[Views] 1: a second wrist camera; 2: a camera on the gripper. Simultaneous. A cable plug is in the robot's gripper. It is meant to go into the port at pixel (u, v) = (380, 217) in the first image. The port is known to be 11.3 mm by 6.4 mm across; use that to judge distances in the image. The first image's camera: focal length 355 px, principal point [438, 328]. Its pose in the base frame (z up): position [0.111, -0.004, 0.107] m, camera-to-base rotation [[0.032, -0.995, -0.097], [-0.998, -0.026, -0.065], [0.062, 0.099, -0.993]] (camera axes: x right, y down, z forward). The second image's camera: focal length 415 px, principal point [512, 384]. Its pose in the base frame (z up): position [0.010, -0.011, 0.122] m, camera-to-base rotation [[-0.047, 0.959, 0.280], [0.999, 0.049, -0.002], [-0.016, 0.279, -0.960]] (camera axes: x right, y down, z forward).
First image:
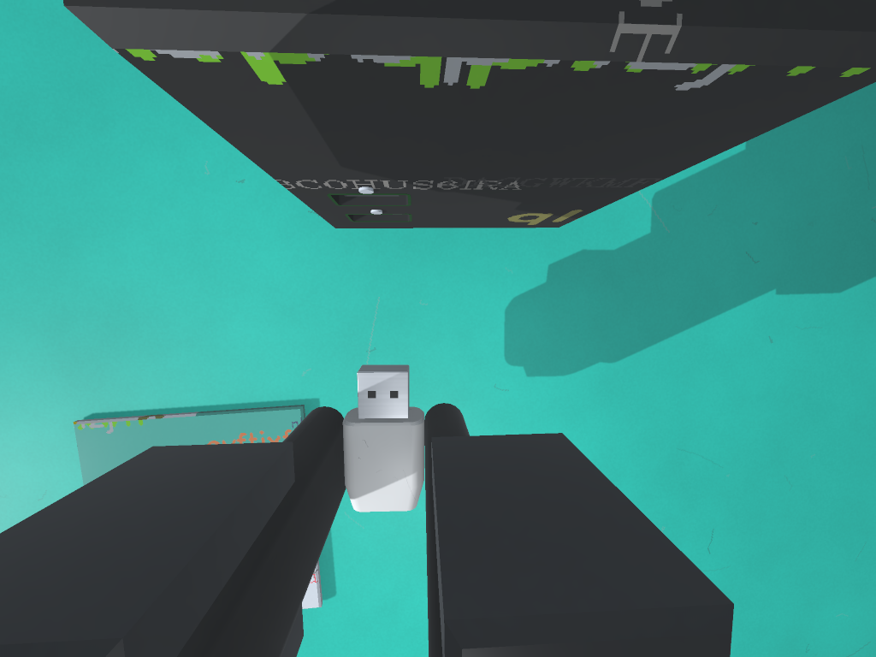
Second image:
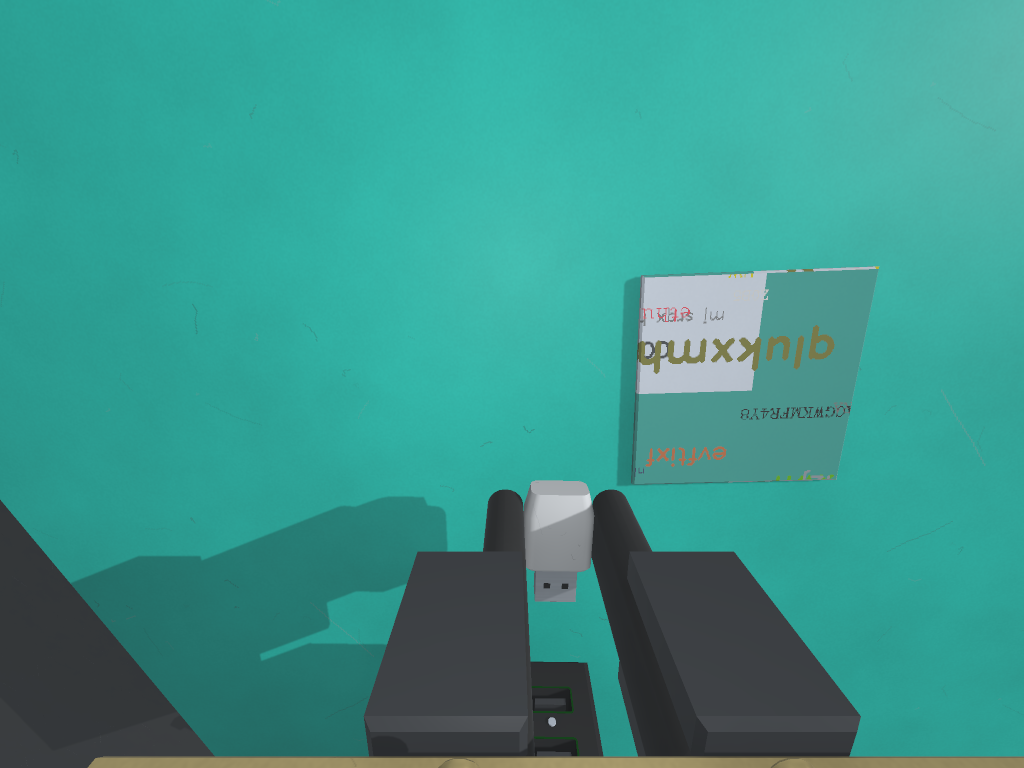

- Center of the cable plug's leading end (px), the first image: [384, 368]
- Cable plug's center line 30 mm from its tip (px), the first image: [385, 495]
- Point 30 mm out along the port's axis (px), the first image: [384, 370]
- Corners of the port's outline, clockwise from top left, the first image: [347, 214], [409, 214], [409, 221], [353, 221]
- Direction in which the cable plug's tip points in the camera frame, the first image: [0.01, -0.99, -0.15]
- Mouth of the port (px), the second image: [550, 699]
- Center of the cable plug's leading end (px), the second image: [554, 594]
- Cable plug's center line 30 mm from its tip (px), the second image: [559, 492]
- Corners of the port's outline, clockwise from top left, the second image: [529, 687], [569, 688], [572, 711], [530, 711]
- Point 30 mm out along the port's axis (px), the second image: [553, 611]
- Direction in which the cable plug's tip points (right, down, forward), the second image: [-0.02, 0.97, 0.23]
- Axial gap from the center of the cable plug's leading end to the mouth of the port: 3.05 cm
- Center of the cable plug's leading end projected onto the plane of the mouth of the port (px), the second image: [551, 681]
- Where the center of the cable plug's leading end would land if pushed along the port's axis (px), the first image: [379, 223]

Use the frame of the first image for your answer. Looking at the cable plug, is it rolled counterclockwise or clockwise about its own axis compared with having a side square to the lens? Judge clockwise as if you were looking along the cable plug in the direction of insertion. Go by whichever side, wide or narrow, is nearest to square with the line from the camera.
Counterclockwise

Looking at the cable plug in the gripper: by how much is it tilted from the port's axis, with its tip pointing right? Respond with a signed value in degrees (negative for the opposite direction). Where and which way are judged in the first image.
0.9

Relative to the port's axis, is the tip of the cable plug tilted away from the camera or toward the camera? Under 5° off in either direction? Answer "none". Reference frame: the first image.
none

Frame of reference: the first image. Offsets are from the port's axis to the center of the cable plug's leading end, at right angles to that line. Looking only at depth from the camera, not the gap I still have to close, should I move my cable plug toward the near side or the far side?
Toward the near side.
